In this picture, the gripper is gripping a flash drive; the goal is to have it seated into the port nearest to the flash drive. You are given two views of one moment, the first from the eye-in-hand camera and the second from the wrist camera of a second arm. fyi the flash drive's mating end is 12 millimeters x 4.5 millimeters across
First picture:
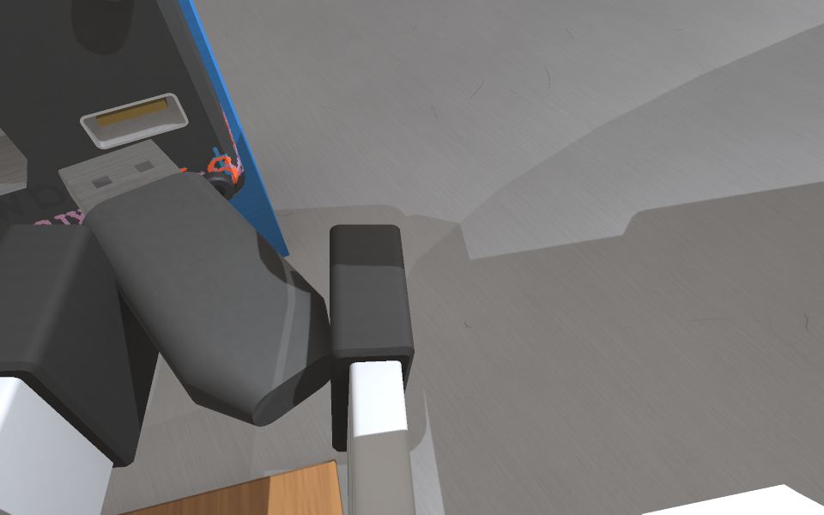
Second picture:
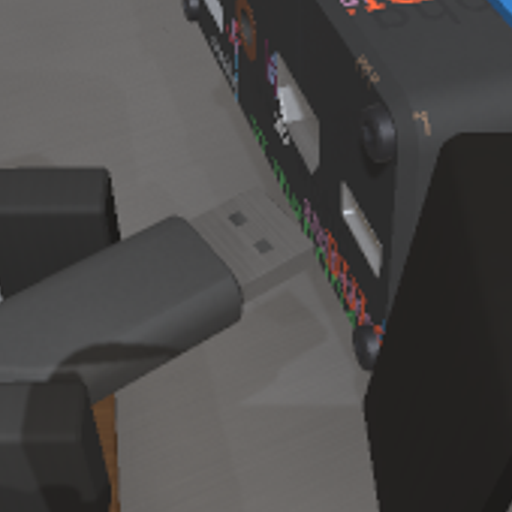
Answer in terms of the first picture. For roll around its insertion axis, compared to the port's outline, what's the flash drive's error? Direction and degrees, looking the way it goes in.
Clockwise 10°

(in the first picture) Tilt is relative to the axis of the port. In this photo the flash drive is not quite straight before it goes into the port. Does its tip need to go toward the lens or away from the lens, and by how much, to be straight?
Toward the lens, 6°

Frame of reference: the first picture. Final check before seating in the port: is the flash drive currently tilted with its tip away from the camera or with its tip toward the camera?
It is tilted with its tip 6° away from the camera.

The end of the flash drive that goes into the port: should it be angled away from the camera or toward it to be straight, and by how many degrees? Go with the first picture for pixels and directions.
Toward the camera, 6°

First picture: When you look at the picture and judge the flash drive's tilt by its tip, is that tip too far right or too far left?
The tip is too far left.

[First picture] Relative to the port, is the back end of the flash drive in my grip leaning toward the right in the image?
Yes

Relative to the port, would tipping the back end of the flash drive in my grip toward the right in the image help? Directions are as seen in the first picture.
No

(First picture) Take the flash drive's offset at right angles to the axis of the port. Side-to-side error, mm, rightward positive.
-3.7 mm

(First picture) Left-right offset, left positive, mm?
3.7 mm

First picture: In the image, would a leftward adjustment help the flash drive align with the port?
No

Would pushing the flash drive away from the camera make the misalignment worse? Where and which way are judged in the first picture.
Yes

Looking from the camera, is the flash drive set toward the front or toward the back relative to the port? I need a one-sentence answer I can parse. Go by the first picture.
It is set toward the back.
